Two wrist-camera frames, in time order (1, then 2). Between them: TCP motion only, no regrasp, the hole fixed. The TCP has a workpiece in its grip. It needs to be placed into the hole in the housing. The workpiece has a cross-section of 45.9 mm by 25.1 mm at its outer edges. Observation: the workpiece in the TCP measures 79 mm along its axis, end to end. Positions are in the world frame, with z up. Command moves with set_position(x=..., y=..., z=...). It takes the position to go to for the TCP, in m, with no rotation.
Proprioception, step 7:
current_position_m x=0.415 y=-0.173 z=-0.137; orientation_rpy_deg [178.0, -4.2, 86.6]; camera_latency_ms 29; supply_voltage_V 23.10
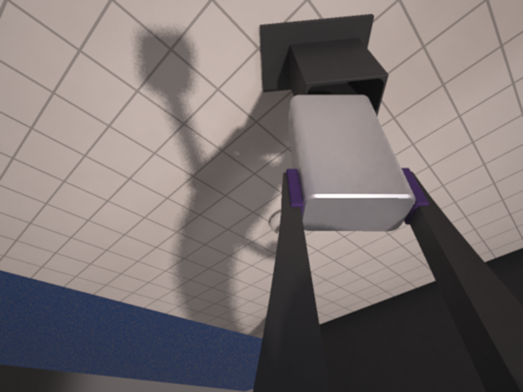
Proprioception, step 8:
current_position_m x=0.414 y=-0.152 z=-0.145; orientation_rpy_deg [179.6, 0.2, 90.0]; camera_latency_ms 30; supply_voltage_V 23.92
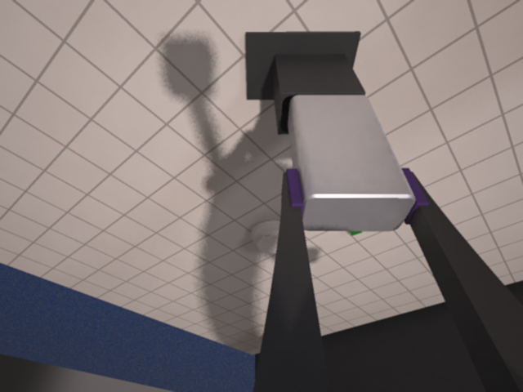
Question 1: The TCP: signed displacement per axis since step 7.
x=-0.001 y=0.021 z=-0.008

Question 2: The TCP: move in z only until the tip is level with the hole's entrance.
set_position(x=0.414, y=-0.152, z=-0.147)

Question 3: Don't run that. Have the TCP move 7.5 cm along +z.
set_position(x=0.414, y=-0.152, z=-0.070)
